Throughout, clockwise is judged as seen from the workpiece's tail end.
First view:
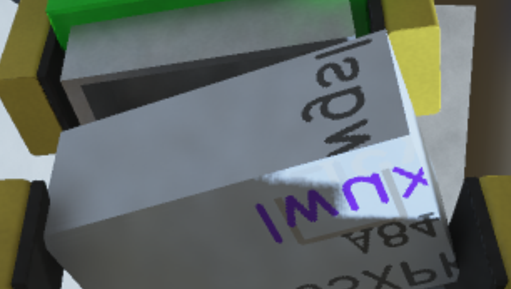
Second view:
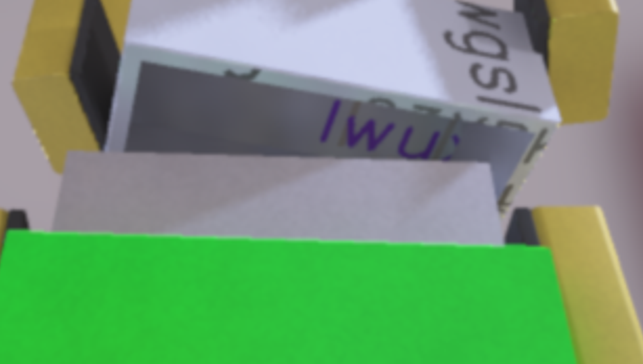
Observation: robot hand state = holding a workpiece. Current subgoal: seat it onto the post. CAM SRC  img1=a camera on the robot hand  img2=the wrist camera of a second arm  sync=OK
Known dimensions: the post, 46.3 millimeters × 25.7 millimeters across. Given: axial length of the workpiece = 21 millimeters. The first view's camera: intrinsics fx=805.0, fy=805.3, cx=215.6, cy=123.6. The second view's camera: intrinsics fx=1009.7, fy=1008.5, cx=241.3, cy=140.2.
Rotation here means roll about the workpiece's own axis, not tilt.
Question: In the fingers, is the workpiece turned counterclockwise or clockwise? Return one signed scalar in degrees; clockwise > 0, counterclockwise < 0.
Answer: -23
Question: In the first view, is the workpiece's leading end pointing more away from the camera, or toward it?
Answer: Away
